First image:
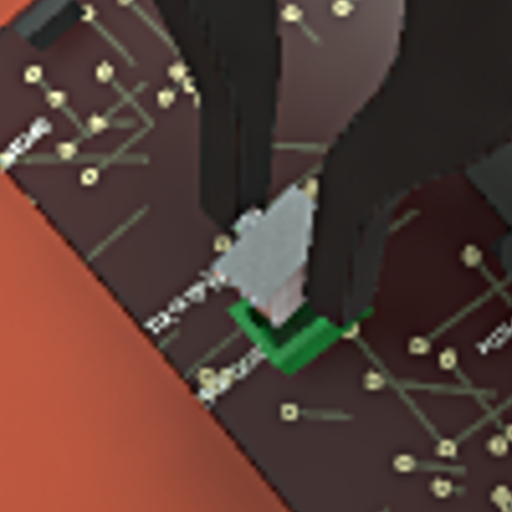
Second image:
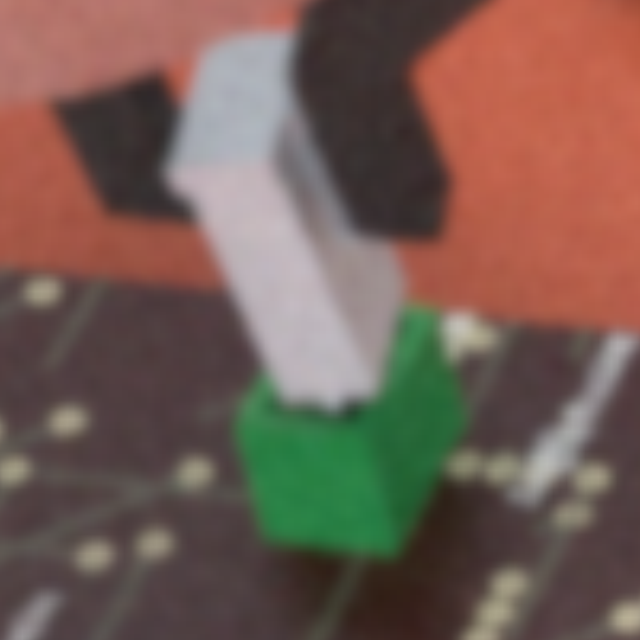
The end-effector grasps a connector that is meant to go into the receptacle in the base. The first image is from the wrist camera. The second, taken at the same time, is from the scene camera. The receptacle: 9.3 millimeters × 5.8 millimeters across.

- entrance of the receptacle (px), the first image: (294, 304)
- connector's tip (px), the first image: (289, 279)
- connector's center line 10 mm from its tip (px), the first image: (283, 263)
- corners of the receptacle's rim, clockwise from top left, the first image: (243, 311), (311, 257), (345, 297), (276, 351)
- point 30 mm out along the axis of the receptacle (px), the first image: (226, 253)
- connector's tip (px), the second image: (347, 345)
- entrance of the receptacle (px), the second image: (338, 365)
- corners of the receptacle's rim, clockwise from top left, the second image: (320, 309), (413, 318), (355, 422), (262, 412)
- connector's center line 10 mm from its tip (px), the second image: (292, 221)
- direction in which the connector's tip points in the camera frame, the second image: [0.22, 0.68, 0.70]
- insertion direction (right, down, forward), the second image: [0.10, 0.75, 0.66]
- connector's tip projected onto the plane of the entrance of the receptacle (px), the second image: (357, 384)
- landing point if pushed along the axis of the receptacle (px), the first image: (294, 283)
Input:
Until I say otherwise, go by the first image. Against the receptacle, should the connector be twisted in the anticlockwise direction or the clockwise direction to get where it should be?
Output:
clockwise
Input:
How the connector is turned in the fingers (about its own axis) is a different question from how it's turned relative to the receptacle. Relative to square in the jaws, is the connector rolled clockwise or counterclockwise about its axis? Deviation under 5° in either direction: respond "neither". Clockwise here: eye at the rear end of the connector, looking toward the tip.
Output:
neither
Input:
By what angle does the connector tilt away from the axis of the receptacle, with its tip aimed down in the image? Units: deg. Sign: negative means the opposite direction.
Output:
-1
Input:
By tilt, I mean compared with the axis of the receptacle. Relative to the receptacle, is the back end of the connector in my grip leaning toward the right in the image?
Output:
Yes
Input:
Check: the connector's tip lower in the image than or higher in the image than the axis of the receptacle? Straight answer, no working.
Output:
higher
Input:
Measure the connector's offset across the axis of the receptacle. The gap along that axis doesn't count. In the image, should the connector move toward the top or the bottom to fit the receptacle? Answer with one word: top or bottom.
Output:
bottom
